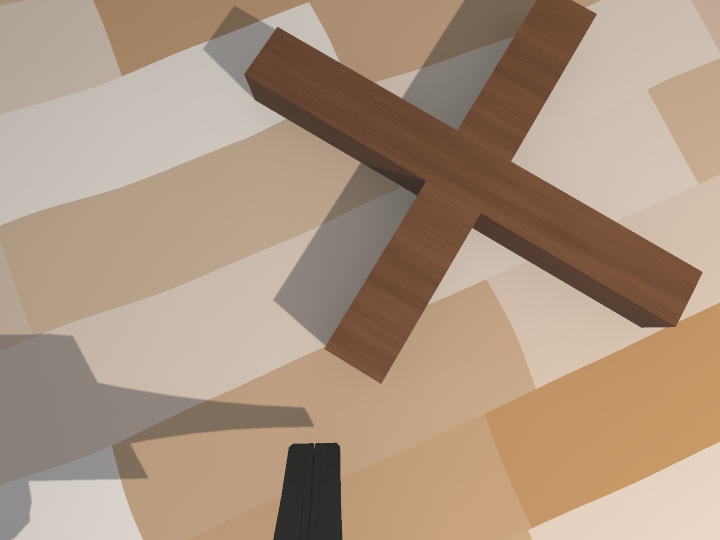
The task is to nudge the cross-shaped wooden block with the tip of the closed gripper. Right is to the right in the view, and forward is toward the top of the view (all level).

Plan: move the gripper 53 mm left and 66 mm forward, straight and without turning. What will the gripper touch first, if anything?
Nothing
